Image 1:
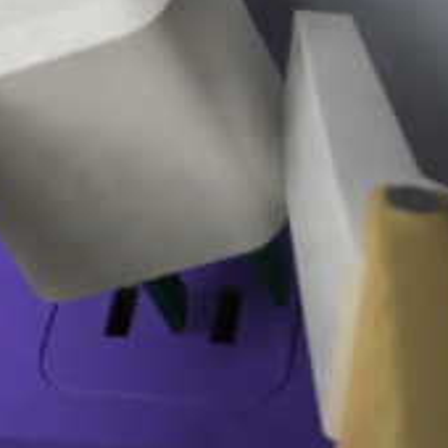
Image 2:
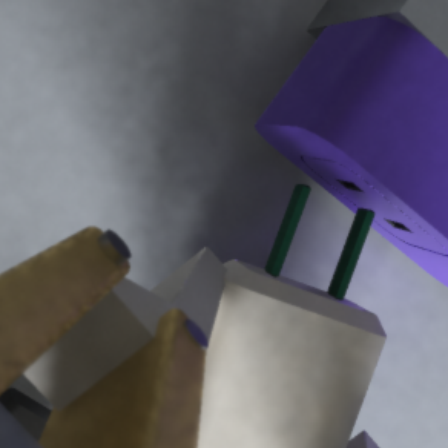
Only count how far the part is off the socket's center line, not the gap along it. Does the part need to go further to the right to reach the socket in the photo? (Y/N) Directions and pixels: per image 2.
Y
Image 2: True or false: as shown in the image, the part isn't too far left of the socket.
False
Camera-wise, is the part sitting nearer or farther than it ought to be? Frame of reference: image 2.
nearer
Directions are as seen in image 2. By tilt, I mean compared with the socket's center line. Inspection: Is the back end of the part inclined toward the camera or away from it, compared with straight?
The back end is inclined 6° away from the camera.
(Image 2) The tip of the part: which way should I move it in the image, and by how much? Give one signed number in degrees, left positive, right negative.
-15°
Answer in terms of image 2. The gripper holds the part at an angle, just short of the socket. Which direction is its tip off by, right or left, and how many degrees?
Left, 15 degrees
